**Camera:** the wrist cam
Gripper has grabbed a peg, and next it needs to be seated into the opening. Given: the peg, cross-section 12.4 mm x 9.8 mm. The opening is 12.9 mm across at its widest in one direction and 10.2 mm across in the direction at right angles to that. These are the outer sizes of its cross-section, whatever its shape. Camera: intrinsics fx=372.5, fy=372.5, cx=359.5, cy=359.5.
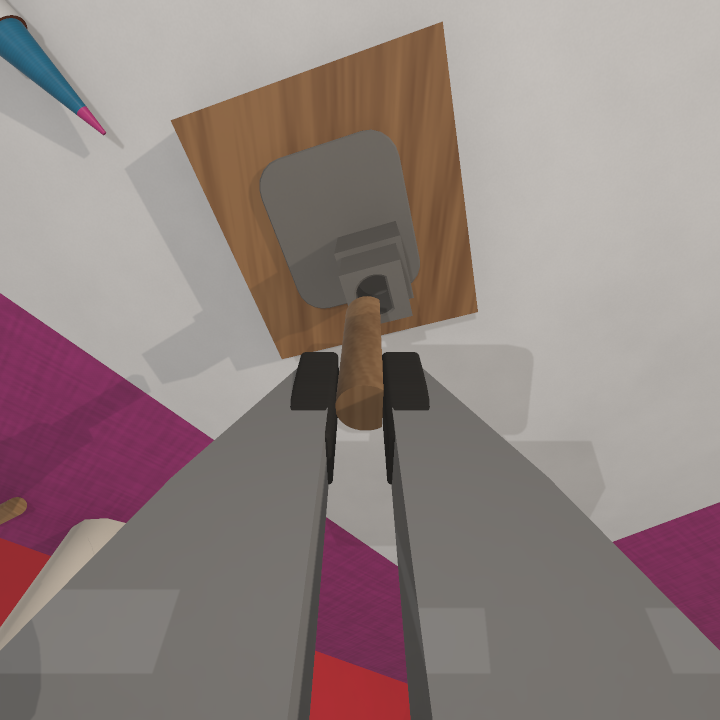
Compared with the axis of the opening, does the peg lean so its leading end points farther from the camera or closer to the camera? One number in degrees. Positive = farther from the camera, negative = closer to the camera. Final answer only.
-2

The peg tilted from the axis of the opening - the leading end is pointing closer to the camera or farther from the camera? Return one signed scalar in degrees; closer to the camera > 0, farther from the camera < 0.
2

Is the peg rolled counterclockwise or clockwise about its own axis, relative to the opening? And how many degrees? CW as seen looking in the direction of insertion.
clockwise, 16°

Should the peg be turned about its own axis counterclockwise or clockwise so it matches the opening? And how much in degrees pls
counterclockwise, 16°

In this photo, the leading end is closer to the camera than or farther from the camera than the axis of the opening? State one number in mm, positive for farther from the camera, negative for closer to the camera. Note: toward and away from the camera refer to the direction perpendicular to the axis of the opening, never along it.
2.6

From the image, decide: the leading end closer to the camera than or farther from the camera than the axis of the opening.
farther

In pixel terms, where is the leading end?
[367, 315]

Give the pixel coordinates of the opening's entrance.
[376, 296]

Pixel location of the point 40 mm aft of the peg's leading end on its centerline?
[365, 409]

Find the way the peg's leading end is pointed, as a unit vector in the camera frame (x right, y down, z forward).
[0.02, -0.58, 0.82]

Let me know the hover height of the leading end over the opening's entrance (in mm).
7.7 mm

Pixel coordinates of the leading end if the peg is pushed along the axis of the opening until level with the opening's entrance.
[366, 304]
